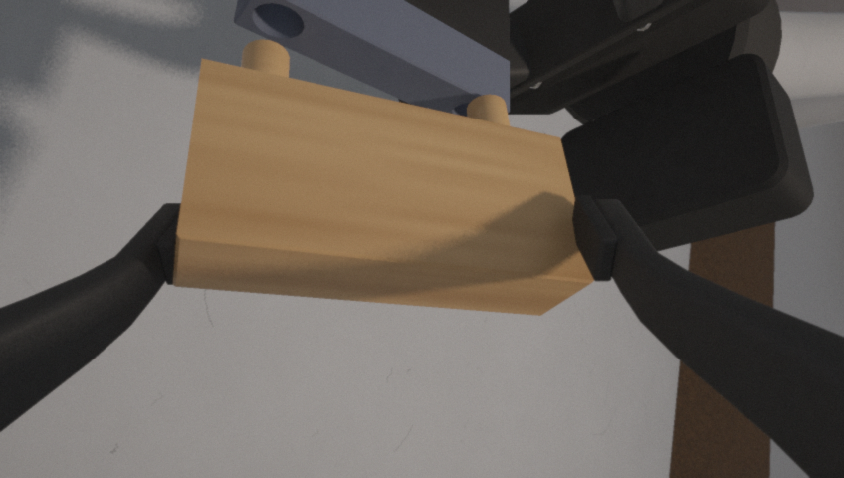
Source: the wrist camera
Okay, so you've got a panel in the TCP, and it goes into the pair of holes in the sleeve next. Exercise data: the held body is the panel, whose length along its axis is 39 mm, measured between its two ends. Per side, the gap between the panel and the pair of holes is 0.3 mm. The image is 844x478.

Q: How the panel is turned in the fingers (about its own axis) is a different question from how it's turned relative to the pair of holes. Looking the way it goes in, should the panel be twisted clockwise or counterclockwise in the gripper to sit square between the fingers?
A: It should be twisted counterclockwise in the gripper.
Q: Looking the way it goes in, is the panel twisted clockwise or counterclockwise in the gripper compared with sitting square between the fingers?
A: It's twisted clockwise in the gripper.
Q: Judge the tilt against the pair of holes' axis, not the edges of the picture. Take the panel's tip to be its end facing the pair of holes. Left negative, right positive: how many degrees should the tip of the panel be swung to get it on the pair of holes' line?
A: 6°
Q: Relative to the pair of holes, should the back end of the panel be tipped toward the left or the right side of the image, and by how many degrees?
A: Toward the left side, 6 degrees
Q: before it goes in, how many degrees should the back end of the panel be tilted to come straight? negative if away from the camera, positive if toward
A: -9°
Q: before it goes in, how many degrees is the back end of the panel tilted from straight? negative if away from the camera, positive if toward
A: +9°
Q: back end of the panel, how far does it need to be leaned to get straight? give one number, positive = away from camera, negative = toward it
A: +9°
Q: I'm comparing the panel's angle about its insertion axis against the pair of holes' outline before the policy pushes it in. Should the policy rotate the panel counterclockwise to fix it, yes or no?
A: No.
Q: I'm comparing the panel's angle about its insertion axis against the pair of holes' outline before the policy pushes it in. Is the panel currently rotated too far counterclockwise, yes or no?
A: Yes.
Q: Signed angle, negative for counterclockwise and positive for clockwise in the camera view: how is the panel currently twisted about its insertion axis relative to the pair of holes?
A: -14°
